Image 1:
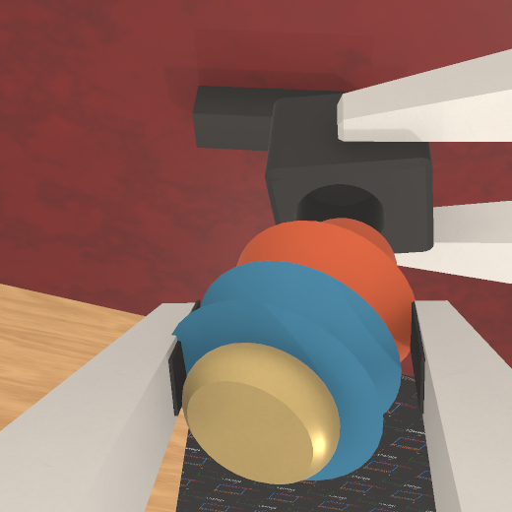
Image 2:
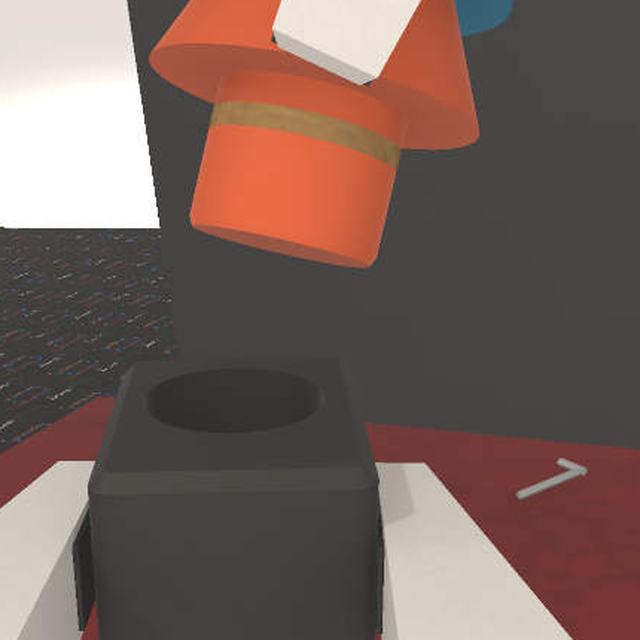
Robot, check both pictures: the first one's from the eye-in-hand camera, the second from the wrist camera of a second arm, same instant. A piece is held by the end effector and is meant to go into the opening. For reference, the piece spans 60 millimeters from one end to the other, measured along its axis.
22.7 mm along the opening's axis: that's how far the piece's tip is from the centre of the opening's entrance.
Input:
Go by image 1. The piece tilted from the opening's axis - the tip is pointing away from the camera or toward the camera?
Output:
Away
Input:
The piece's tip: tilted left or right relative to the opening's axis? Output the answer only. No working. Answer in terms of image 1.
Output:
Right
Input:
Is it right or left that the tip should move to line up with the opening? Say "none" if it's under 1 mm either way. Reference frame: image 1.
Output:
Left
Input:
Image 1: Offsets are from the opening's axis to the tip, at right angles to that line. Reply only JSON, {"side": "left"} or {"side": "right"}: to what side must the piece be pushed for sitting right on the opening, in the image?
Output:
{"side": "left"}
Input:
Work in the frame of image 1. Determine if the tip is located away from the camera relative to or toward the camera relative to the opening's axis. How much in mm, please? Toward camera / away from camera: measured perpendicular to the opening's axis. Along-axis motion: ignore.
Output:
Toward, 7 mm
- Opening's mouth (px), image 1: (340, 218)
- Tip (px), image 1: (349, 260)
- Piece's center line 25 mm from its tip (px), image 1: (315, 319)
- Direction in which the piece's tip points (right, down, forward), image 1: [0.31, -0.49, 0.82]
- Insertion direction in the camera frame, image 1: [0.00, -0.69, 0.72]
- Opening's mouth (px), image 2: (234, 398)
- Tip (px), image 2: (281, 246)
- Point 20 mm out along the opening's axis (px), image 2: (230, 261)
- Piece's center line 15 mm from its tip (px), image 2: (306, 136)
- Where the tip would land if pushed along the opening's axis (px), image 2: (282, 405)
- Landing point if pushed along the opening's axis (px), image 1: (349, 200)
